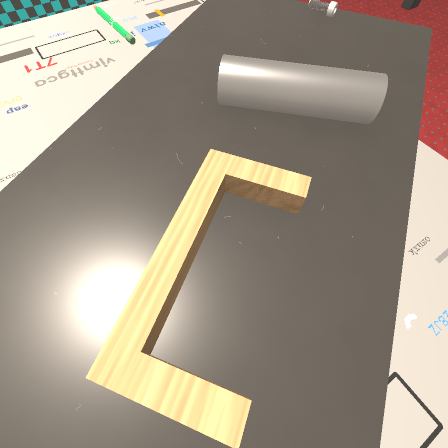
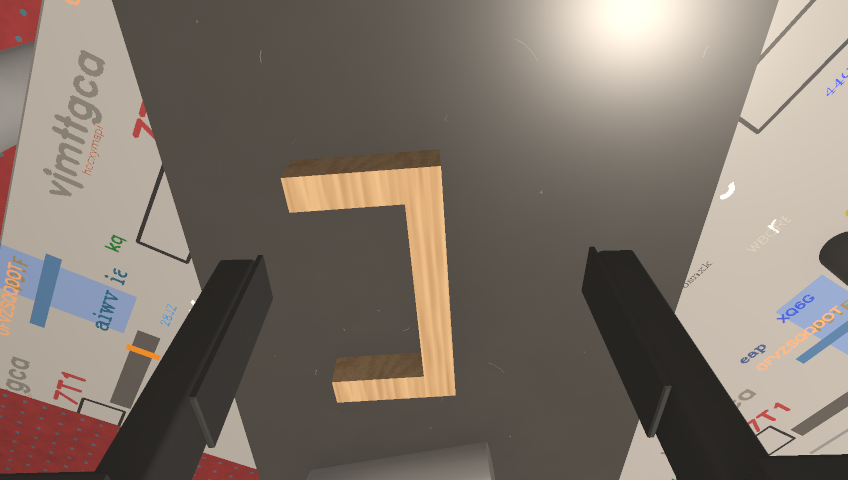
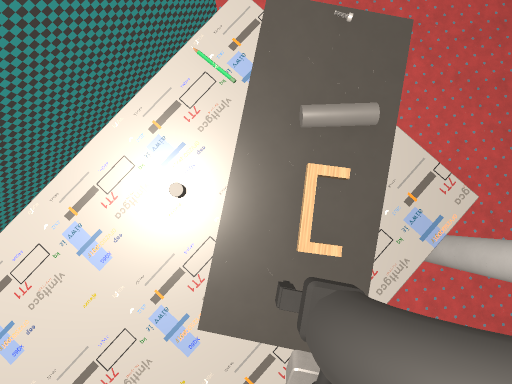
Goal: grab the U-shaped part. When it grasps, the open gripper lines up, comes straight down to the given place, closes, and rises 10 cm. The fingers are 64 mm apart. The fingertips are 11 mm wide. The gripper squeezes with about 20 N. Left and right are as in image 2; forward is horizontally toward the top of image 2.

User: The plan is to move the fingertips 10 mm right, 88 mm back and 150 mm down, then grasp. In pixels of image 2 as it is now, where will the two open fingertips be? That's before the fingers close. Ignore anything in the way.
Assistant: (382, 245) and (499, 242)

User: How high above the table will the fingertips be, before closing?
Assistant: 8 mm

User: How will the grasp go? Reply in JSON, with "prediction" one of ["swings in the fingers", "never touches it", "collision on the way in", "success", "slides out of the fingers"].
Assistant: {"prediction": "success"}

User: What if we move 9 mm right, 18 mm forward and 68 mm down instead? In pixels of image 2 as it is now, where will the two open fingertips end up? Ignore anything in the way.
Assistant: (344, 93) and (559, 88)

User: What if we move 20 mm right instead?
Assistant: (367, 276) and (683, 268)

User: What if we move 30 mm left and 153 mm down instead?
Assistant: (288, 80) and (426, 77)

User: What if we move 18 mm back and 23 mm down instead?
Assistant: (302, 280) and (547, 274)

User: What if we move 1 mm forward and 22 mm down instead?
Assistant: (290, 218) and (559, 211)

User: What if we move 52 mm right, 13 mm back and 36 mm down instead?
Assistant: (497, 237) and (727, 232)
